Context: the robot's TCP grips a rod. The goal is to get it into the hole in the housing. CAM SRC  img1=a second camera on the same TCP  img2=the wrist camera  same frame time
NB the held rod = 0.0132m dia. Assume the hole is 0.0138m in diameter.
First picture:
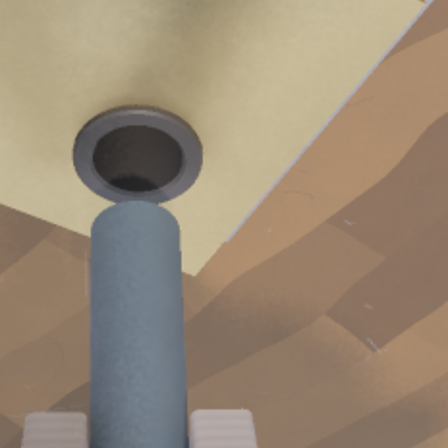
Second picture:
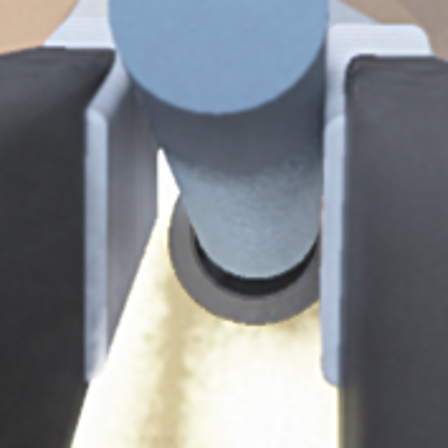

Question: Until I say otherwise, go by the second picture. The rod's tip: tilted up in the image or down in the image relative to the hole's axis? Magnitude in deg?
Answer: 0 deg
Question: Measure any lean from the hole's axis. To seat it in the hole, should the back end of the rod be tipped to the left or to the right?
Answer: right
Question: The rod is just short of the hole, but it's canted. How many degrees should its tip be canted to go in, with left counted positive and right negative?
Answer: +2°
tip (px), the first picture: [135, 232]
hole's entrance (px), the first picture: [137, 162]
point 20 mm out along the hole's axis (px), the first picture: [134, 261]
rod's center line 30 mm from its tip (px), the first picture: [138, 398]
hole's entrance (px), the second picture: [256, 233]
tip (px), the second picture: [257, 213]
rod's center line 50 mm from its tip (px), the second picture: [237, 106]
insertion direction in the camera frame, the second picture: [-0.04, 0.26, 0.96]
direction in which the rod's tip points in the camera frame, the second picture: [0.00, 0.26, 0.97]
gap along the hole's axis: 14.5 mm
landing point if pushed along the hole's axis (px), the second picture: [255, 234]
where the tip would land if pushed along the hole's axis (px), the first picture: [137, 161]
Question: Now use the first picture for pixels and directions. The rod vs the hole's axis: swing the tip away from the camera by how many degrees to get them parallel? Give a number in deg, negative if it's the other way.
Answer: 0
